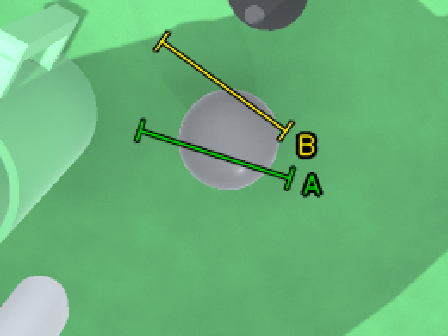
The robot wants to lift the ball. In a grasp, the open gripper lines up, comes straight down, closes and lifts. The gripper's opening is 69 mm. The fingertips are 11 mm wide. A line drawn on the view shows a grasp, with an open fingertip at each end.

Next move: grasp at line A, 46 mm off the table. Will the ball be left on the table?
Yes
